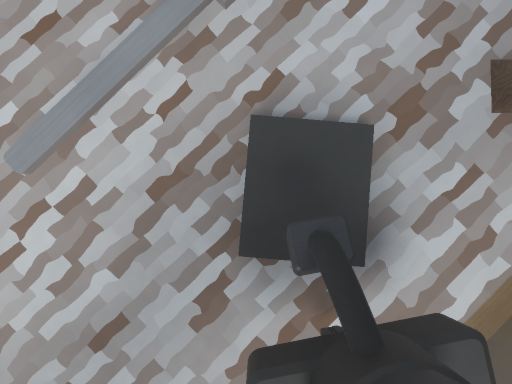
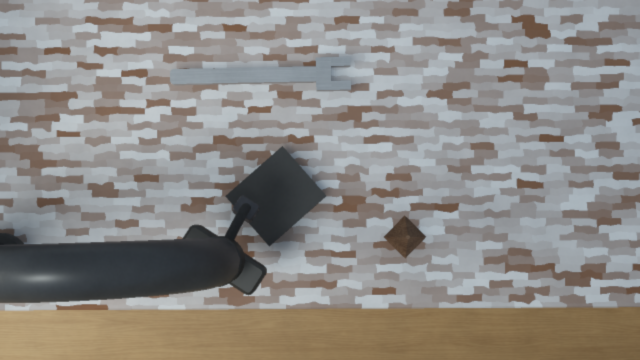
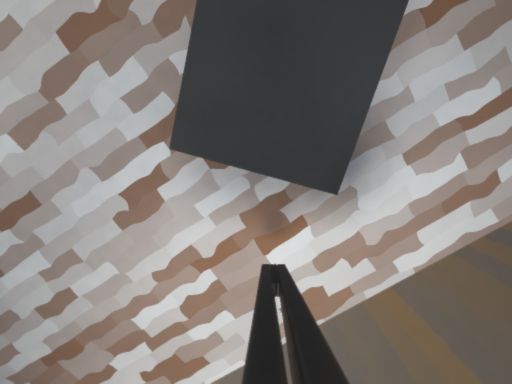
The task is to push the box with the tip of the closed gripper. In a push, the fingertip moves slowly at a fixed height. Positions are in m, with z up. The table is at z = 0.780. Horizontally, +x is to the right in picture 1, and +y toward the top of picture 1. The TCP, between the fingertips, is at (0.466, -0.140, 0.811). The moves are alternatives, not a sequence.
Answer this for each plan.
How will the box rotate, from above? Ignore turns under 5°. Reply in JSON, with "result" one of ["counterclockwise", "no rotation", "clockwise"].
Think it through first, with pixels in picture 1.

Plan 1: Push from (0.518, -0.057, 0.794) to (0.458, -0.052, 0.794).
Center of mass: (305, 190)
Path: (390, 224) to (315, 217)
Looking along the push, its line passes 0.022 m left of the center of mass.
Pushing on the left turns it clockwise.
Answer: {"result": "clockwise"}

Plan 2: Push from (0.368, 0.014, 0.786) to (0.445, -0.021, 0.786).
Center of mass: (305, 190)
Path: (207, 139) to (299, 180)
Looking along the push, its line passes 0.006 m left of the center of mass.
Pushing on the left turns it clockwise.
Answer: {"result": "clockwise"}

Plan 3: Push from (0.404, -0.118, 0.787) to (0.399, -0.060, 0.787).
Center of mass: (305, 190)
Path: (250, 299) to (243, 227)
Looking along the push, its line passes 0.054 m left of the center of mass.
Pushing on the left turns it clockwise.
Answer: {"result": "clockwise"}

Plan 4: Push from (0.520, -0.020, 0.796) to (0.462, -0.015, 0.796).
Center of mass: (305, 190)
Path: (391, 179) to (320, 173)
Looking along the push, its line passes 0.015 m right of the center of mass.
Pushing on the right turns it counterclockwise.
Answer: {"result": "counterclockwise"}

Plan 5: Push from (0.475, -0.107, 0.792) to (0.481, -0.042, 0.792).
Center of mass: (305, 190)
Path: (337, 285) to (343, 206)
Looking along the push, its line passes 0.032 m right of the center of mass.
Pushing on the right turns it counterclockwise.
Answer: {"result": "counterclockwise"}
